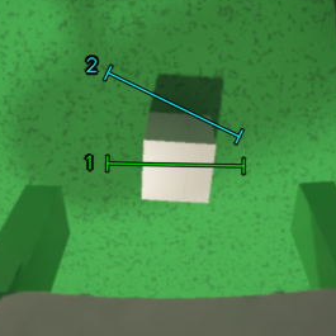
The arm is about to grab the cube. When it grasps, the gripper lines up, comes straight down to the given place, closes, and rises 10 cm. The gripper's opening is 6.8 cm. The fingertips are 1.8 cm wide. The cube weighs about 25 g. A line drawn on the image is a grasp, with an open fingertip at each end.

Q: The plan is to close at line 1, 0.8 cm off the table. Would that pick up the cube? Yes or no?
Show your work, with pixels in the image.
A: Open fingertips: (107, 163) and (243, 166)
Way in: clear.
The fingers overlap it by 2.2 cm from their tips.
Width at the pads: 3.0 cm
Once gripped, the pads press on it head-on.
Weight: about 25 g
Center of mass: (177, 156), 1.1 cm horizontally from the middle of where it's gripped
The pads can hold that.
Answer: Yes
